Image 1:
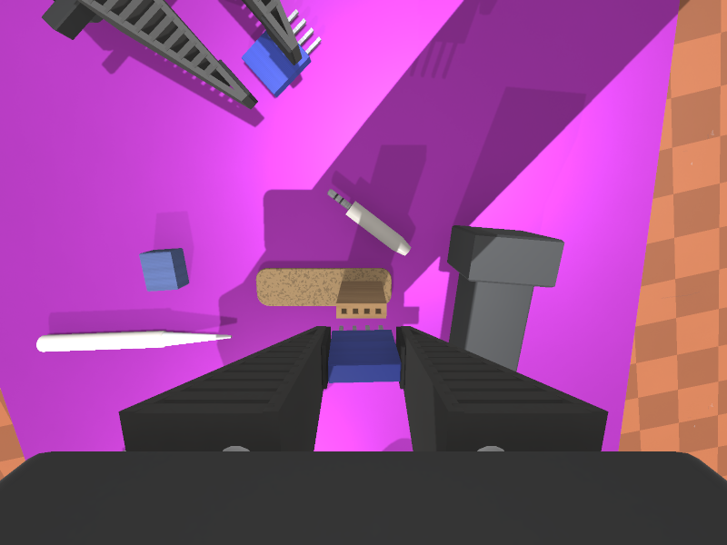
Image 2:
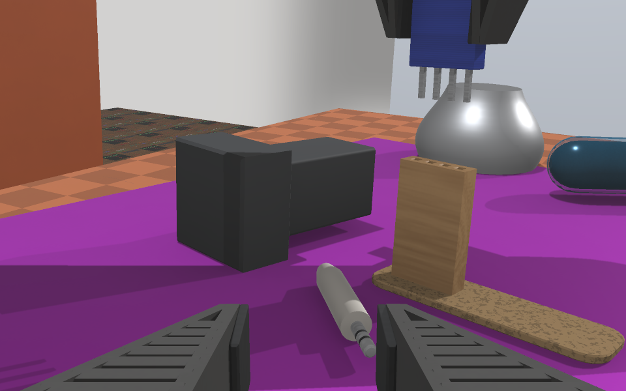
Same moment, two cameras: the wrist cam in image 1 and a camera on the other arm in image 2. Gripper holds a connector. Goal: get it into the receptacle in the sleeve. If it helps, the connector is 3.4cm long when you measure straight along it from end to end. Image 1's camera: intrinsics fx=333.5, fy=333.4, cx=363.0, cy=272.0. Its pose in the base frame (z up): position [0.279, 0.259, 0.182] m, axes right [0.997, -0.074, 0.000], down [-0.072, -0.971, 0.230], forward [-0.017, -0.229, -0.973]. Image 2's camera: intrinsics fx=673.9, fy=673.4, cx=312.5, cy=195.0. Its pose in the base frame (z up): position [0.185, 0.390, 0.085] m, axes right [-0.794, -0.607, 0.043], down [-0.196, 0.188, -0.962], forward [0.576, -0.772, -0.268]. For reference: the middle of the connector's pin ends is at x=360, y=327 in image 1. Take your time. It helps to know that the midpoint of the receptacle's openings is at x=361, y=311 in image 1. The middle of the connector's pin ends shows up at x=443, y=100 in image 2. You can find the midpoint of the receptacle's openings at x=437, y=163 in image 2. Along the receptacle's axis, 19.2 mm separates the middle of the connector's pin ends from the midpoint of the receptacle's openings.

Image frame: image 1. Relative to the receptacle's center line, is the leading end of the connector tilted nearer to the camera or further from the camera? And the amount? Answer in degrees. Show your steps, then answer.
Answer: If it were straight, the connector would be seen about 23° from end-on
It's seen about 24° from end-on
Its back end leans 24 - 23 = 1° further from the camera, so its leading end points nearer to the camera
Answer: 1 degree nearer

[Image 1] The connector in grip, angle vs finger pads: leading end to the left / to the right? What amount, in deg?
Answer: 2 degrees left

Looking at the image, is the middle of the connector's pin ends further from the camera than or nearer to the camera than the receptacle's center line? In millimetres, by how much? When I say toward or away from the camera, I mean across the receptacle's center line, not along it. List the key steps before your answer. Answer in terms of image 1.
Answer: Image 1: leading end at x=360, y=327, receptacle at x=361, y=311
Image 2: leading end at x=443, y=100, receptacle at x=437, y=163
Let g be the gap along the axis, d the offset away from image 1's camera, and s the offset to the right in image 1
s ≈ -0.1 mm
In image 1 it looks 6.2 mm out along the axis: 0.34 g + 0.94 d = 6.2
In image 2 it looks 18.7 mm out along the axis: 0.98 g + 0.18 d + 0.11 s = 18.7
Solving: g = 19.2 mm, d = -0.3 mm
Answer: 0.3 mm nearer

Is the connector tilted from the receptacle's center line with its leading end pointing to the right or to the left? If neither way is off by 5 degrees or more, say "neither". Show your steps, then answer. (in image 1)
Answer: Leading end at x=360, y=327
30 mm back along its center line: x=364, y=367
If it were straight, that would be at x=360, y=365
The difference has a component of 4.0 px to the right
At about 3.31 px/mm, that's 4.0 / 3.31 = 1.2 mm
Its back end leans asin(1.2 / 30) = 2° that way, so its leading end points to the left
Answer: neither
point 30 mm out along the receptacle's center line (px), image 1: x=360, y=339
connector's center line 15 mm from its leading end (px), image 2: x=447, y=47
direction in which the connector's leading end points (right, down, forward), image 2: [-0.02, 0.97, 0.23]
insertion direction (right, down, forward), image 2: [-0.04, 0.96, 0.27]
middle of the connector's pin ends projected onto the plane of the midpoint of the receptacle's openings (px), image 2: x=437, y=163
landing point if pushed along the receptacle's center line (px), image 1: x=361, y=310
